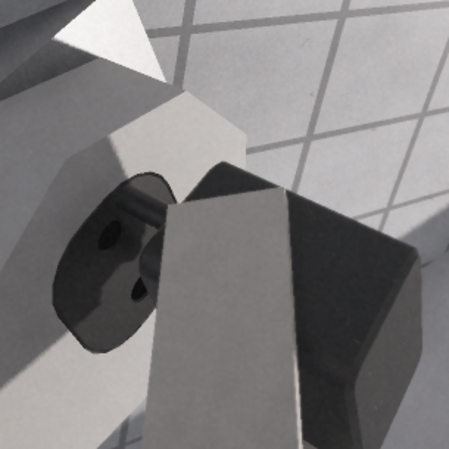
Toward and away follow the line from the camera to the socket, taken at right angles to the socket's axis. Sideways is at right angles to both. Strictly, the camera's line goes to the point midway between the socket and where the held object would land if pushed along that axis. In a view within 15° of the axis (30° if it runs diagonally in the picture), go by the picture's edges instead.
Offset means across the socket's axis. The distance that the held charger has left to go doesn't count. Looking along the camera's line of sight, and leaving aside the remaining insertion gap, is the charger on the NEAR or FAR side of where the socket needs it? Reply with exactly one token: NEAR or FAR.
NEAR
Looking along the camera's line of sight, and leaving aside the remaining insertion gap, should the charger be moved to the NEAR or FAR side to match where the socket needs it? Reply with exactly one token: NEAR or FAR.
FAR
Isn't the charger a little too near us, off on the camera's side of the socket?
Yes
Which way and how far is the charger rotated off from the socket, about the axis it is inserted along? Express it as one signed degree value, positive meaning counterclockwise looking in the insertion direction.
-3.3°
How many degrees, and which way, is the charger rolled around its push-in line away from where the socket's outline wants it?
3.3° clockwise.
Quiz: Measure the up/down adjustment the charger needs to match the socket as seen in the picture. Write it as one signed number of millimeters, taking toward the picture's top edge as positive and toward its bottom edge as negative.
-6.1 mm
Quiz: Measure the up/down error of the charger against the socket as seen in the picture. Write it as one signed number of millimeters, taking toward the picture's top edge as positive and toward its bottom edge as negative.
+6.1 mm
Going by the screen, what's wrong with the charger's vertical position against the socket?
It's high
